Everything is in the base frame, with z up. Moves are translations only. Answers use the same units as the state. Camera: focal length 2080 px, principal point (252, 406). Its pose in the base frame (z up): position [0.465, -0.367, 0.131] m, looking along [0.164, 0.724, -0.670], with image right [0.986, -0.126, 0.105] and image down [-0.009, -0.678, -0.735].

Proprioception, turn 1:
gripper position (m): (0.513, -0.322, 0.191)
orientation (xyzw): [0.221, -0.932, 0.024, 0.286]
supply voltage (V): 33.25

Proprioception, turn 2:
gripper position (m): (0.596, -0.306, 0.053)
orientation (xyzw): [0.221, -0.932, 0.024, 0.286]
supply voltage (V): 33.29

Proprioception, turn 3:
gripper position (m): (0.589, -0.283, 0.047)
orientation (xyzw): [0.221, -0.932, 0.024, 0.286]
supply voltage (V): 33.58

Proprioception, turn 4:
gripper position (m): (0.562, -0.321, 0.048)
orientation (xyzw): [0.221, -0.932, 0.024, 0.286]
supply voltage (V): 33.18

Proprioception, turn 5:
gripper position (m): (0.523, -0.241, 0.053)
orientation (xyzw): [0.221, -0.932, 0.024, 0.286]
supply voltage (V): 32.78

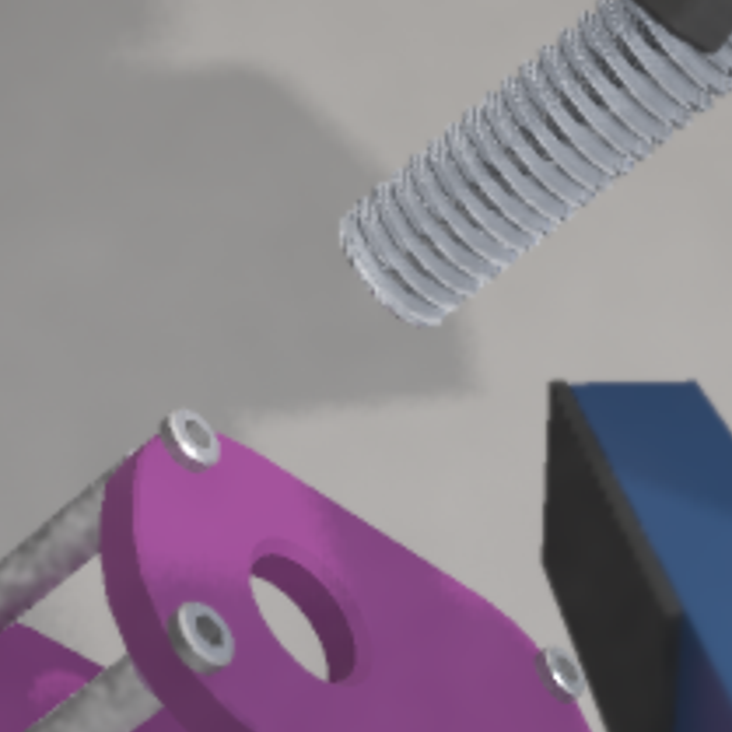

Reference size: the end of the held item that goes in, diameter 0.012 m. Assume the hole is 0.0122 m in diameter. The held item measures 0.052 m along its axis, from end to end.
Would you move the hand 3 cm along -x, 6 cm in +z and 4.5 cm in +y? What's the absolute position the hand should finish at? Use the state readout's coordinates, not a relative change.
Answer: (0.493, -0.196, 0.113)
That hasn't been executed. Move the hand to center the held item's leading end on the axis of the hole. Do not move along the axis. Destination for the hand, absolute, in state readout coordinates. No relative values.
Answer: (0.530, -0.258, 0.047)
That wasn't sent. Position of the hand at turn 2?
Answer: (0.596, -0.306, 0.053)
